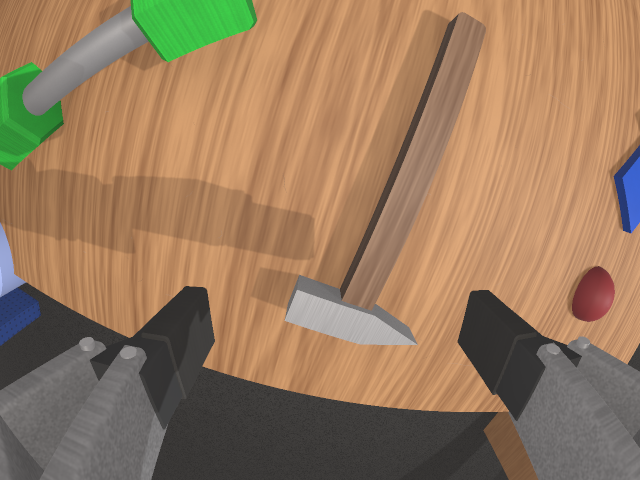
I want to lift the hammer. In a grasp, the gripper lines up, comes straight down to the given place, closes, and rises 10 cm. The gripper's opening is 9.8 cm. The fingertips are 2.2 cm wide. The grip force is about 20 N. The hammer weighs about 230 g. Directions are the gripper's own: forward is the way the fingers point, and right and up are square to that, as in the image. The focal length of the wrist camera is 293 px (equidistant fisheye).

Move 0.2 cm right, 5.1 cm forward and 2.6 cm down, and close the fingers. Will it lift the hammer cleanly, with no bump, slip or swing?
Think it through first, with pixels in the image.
Open fingertips: (249, 311) and (419, 312)
Their height above the table: 1.3 cm
Way in: clear.
The fingers overlap it by 0.7 cm from their tips.
Width at the pads: 6.3 cm
Once gripped, the pads press on it about 15° from head-on.
Weight: about 230 g
Center of mass: (353, 296), 1.2 cm horizontally from the middle of where it's gripped
The pads can hold that.
Answer: Yes.

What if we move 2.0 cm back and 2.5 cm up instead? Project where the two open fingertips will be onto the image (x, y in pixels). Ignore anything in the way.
(180, 276) and (504, 280)

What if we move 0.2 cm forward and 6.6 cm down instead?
(234, 423) and (426, 422)

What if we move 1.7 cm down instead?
(217, 351) and (453, 351)

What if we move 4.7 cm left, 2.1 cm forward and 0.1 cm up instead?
(139, 283) and (343, 294)

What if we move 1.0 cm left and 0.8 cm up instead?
(185, 296) and (445, 301)

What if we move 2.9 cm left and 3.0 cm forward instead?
(177, 280) and (380, 287)

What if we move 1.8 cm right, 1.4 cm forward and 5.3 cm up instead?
(258, 169) and (502, 183)
